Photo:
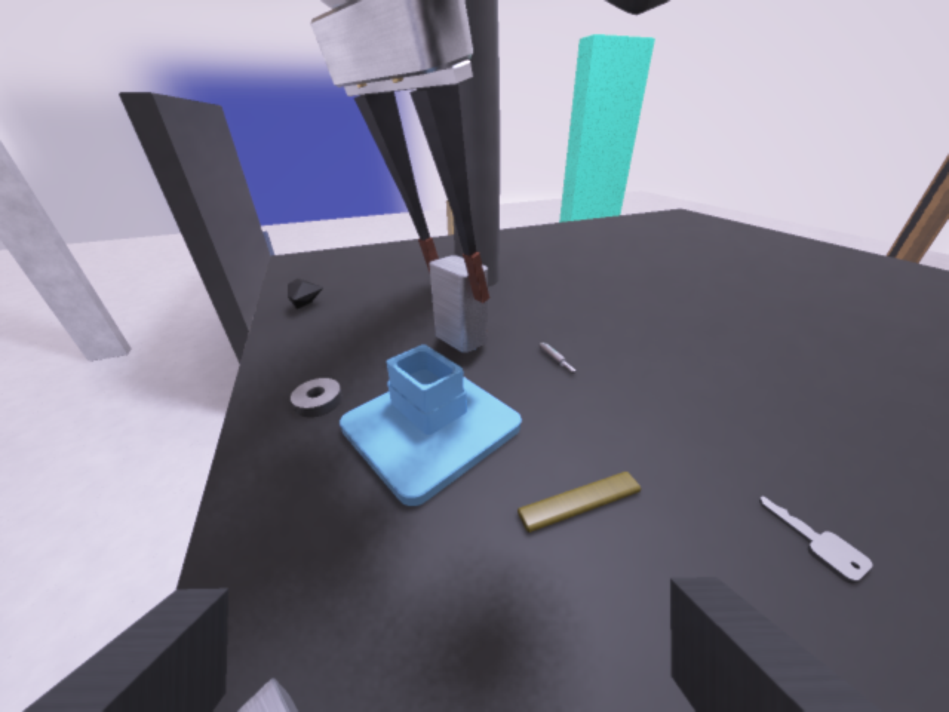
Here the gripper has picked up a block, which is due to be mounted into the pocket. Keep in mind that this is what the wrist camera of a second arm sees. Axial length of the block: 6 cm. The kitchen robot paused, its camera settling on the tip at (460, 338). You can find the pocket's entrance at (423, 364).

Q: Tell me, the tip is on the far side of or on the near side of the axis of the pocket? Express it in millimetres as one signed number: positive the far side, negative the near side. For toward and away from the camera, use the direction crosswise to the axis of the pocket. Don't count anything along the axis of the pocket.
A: +22.4

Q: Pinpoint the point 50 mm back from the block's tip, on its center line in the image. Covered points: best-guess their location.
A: (458, 278)

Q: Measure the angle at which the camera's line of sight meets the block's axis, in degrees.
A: 60 deg

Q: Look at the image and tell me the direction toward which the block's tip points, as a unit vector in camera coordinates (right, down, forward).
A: [0.01, 0.84, 0.55]

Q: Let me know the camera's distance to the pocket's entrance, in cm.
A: 27.3 cm

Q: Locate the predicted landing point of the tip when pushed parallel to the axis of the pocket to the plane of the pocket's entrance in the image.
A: (461, 346)
